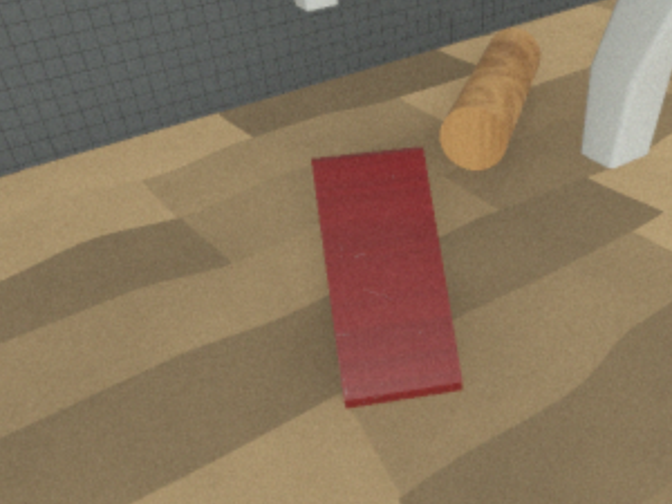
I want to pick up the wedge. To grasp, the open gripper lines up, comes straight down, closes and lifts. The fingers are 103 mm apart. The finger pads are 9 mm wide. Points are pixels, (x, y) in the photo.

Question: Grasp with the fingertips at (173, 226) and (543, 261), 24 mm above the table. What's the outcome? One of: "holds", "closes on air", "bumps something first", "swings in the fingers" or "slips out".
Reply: holds
